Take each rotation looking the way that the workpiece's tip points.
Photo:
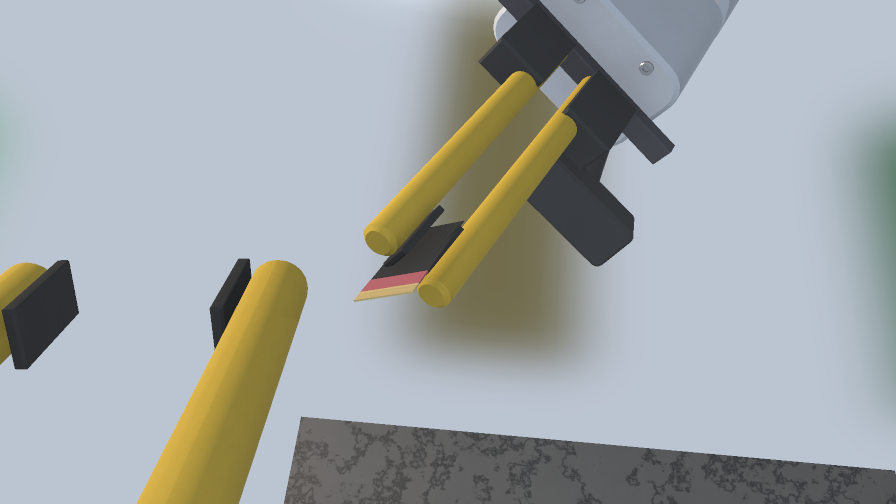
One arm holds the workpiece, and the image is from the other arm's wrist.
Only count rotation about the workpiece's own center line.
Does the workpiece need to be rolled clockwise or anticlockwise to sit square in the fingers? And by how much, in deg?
Clockwise, 27.1°
